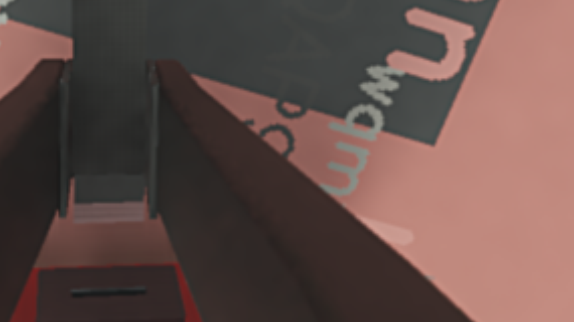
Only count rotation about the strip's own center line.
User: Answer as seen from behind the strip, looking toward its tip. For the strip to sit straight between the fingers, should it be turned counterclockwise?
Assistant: No

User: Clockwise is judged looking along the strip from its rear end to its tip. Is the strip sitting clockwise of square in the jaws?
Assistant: No
